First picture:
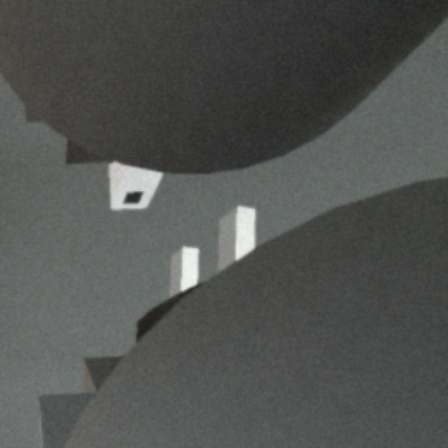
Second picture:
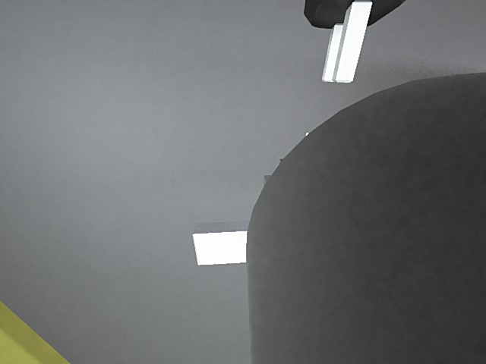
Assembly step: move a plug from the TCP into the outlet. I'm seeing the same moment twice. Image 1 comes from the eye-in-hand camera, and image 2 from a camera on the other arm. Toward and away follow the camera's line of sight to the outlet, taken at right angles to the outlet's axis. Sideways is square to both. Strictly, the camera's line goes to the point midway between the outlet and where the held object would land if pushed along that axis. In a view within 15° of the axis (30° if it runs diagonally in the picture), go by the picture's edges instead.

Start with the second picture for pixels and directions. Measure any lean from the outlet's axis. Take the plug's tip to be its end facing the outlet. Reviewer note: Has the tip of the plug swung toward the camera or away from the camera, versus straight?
The tip has swung 2.0° toward the camera.

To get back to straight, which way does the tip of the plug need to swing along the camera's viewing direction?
Away from the camera

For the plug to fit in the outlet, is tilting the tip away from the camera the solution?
Yes

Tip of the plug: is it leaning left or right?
Left.

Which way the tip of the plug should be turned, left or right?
It should be turned to the right.

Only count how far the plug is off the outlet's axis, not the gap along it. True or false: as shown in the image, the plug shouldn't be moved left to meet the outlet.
True

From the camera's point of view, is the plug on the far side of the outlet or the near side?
The near side

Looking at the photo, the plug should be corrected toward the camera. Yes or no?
No

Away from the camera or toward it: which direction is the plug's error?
Toward the camera.
